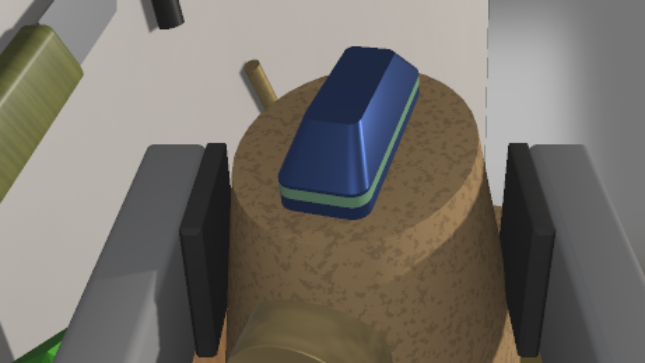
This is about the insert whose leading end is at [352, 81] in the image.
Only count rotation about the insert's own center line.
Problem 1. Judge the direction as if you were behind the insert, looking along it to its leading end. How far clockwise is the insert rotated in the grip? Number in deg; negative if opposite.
-16
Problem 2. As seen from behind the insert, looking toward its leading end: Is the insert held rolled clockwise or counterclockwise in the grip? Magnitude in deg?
Counterclockwise, 16 degrees
